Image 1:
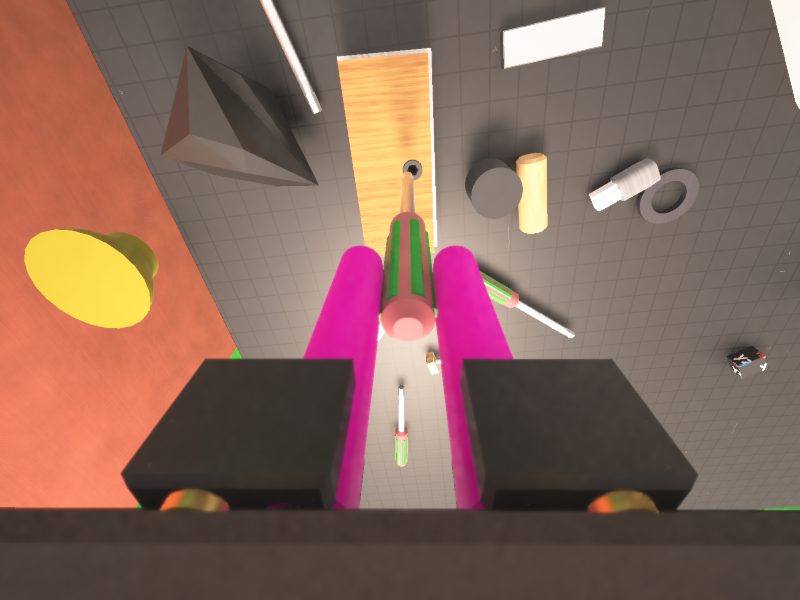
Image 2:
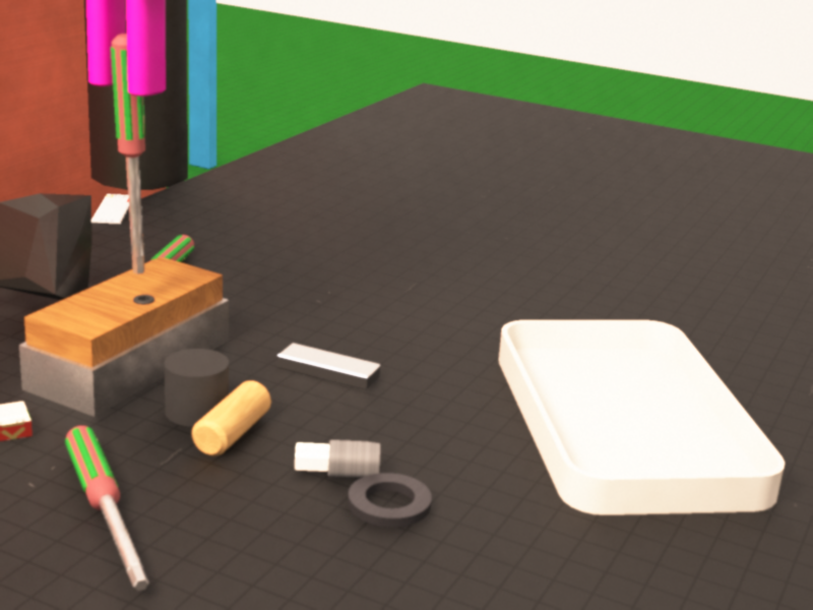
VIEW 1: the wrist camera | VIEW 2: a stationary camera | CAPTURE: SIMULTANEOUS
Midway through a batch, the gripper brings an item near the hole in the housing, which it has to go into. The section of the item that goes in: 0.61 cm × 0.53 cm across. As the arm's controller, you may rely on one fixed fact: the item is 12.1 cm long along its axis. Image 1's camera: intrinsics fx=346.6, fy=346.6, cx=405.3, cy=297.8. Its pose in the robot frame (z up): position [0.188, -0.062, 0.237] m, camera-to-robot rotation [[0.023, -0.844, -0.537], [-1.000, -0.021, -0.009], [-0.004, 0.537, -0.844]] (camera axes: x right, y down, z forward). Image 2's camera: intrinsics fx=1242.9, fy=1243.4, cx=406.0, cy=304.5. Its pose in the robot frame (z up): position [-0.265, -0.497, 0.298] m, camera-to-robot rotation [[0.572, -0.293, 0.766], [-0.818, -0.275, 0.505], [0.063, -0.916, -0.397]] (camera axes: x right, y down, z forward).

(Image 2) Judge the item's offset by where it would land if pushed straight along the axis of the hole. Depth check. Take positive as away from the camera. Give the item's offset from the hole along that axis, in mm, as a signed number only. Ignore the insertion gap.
+1.9

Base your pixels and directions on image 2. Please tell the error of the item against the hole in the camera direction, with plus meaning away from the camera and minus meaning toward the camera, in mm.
+1.9 mm

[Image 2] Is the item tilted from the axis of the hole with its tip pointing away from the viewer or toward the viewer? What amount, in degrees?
2° away

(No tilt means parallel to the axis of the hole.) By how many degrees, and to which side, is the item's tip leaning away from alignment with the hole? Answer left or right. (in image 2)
2 degrees, right

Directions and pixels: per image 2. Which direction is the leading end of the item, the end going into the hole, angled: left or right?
right

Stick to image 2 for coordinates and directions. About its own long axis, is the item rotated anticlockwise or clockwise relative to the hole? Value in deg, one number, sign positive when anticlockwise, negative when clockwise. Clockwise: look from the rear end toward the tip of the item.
-4
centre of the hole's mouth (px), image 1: (412, 170)
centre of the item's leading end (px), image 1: (407, 176)
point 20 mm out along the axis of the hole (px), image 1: (413, 179)
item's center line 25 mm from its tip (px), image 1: (407, 192)
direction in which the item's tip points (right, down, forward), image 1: [0.00, -0.57, 0.82]
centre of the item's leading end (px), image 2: (139, 272)
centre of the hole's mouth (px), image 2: (143, 298)
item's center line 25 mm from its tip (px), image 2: (136, 226)
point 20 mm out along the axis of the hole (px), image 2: (143, 261)
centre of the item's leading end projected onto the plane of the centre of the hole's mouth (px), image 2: (139, 296)
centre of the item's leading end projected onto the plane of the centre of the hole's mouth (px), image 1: (407, 170)

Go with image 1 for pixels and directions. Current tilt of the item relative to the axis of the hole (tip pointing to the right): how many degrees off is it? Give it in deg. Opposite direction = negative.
0
